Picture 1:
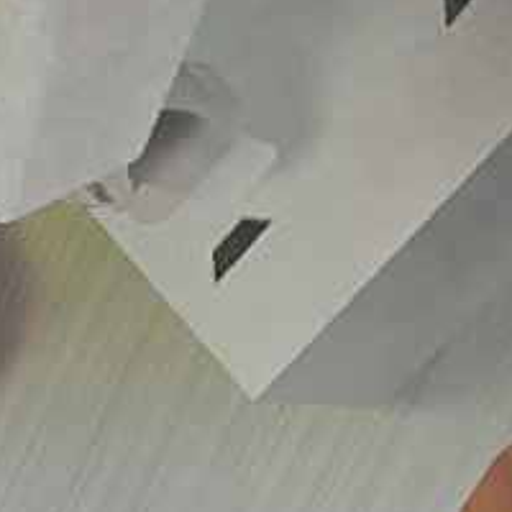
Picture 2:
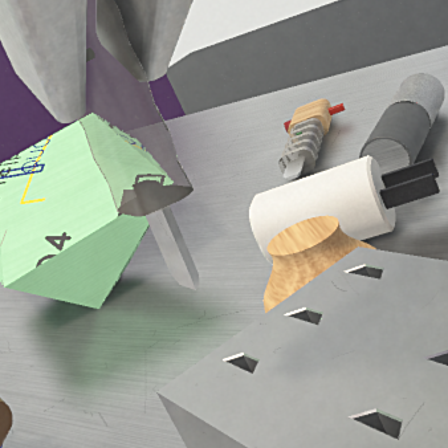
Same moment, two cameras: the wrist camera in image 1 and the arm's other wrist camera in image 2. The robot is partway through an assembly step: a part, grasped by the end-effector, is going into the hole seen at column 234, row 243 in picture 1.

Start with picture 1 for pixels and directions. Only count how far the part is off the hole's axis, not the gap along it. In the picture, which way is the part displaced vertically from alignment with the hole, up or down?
Up

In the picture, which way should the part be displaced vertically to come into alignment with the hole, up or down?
Down

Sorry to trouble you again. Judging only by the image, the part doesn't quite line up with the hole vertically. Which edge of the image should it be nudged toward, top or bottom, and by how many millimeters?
Bottom, 7 mm

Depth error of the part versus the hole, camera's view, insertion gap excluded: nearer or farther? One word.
nearer

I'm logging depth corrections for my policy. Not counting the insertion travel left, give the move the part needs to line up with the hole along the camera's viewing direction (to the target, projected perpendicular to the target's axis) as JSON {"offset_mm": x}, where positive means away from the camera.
{"offset_mm": 12}

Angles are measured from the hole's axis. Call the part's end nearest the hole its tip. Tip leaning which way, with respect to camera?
Toward the camera.

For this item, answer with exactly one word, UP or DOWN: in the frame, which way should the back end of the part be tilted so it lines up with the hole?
DOWN

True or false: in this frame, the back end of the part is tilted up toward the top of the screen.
True

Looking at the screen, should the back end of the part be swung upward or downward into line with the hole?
downward
